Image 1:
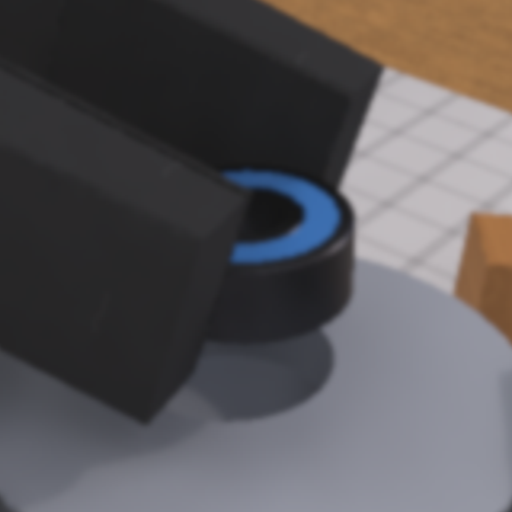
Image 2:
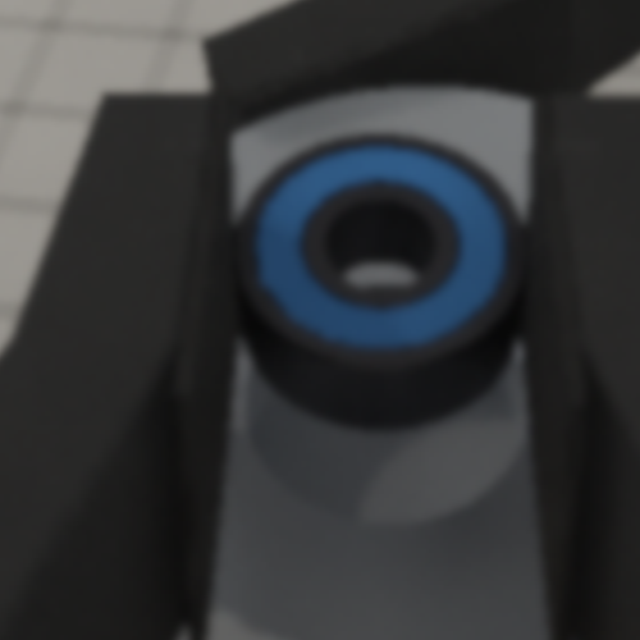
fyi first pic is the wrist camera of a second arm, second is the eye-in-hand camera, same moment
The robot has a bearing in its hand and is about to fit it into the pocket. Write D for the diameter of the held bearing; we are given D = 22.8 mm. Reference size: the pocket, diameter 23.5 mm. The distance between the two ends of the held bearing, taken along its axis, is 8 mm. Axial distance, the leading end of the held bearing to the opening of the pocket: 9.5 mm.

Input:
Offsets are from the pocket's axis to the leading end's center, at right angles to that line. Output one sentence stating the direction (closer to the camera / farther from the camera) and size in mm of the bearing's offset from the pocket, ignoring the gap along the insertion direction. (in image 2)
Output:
The bearing is 1.9 mm farther from the camera.
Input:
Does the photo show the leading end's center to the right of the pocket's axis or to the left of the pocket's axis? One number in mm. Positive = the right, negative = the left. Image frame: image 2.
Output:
-0.5
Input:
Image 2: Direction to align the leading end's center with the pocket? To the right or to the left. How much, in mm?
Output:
0.5 mm right
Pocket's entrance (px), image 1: (227,354)
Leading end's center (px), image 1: (246,283)
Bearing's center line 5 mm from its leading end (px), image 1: (245,242)
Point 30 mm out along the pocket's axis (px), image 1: (229,106)
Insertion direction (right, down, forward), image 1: [-0.02, 0.86, 0.50]
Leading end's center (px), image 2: (380,307)
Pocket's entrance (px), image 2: (386,397)
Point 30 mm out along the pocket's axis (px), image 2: (388,154)
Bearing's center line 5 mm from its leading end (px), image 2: (380,270)
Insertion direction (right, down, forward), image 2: [0.02, 0.74, 0.68]
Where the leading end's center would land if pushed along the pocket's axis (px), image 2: (379,378)
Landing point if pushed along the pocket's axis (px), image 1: (245,356)
